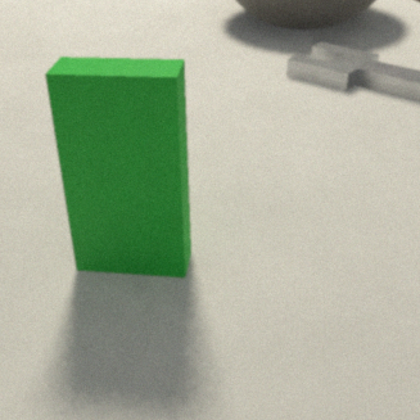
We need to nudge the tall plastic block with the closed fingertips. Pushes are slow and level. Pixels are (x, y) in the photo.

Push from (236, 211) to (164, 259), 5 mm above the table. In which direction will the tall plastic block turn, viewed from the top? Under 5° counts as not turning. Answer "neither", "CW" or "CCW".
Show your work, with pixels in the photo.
In the photo, it goes mostly left.
The center of mass is at (126, 173). Projected to the push's height, it's at (133, 251).
The push's line passes below the center of mass.
Pushing left, below the center of mass, turns it clockwise.
Answer: CW
